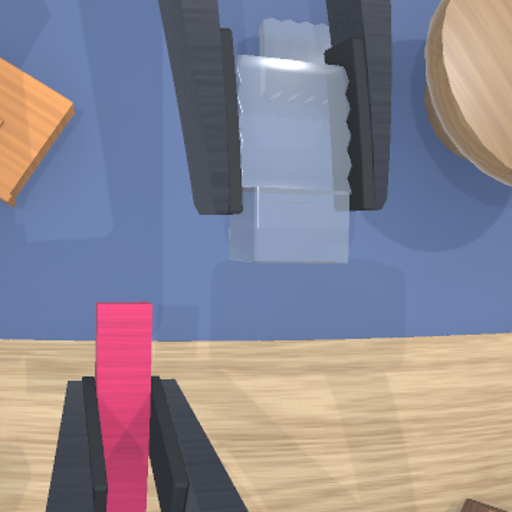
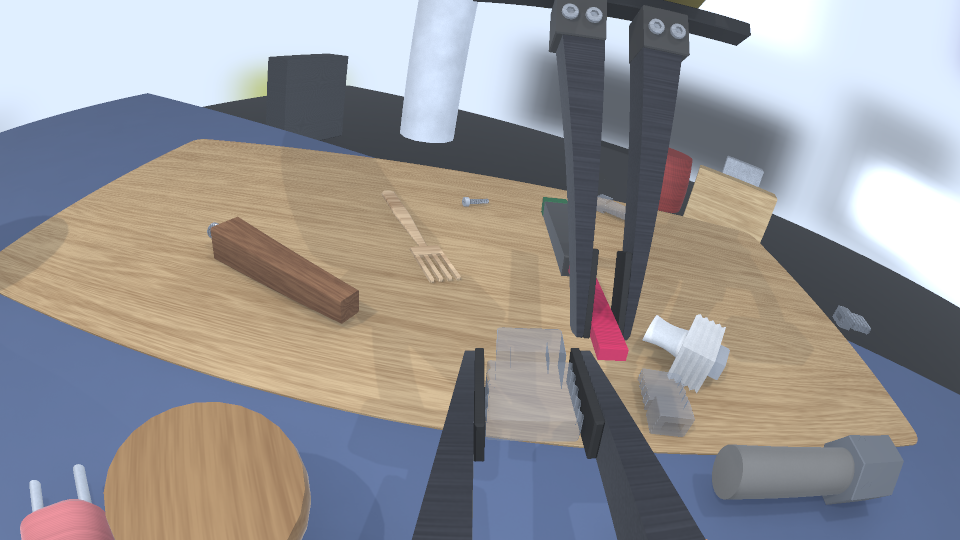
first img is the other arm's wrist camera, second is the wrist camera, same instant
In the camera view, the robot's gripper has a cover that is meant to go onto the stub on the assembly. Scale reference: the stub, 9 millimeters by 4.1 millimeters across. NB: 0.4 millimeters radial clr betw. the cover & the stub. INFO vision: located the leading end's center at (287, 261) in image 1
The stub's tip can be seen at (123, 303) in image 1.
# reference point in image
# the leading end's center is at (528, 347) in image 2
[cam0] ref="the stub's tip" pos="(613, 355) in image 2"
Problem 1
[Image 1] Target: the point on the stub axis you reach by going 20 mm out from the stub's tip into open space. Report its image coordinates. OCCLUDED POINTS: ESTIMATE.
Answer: (123, 181)
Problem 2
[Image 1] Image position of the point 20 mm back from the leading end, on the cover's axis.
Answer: (288, 139)
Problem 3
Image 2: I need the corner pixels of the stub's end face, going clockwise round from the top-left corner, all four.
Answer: (600, 348), (628, 350), (625, 361), (597, 359)
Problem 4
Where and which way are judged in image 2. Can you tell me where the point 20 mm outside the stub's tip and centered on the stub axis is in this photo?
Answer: (628, 397)
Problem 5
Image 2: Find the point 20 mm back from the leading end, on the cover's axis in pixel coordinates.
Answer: (531, 393)
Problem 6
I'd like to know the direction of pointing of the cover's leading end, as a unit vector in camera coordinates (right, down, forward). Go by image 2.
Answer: [0.05, -0.39, 0.92]
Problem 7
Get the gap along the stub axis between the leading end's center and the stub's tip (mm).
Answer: 7
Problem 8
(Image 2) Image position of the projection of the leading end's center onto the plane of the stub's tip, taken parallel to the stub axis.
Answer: (527, 333)
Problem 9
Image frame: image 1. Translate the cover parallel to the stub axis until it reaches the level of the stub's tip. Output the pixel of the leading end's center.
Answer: (286, 304)
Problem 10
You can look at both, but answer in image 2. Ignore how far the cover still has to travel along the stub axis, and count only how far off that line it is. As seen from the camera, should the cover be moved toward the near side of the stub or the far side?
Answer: far
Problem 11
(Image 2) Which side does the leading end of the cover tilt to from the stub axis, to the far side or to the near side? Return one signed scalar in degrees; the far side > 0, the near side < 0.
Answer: 1
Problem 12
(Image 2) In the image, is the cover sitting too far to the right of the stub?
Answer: No
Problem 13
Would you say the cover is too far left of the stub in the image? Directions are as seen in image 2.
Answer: Yes
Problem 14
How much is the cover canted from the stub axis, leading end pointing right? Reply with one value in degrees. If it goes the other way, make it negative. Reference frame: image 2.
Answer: 1
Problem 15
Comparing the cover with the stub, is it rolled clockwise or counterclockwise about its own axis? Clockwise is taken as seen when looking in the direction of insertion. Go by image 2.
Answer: Counterclockwise
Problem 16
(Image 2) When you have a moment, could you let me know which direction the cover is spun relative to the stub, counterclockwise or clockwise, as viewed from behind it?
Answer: Counterclockwise
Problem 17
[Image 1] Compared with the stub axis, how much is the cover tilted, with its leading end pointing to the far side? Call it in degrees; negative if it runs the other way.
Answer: 0
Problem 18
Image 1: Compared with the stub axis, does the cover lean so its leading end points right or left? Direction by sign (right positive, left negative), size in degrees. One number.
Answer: -1
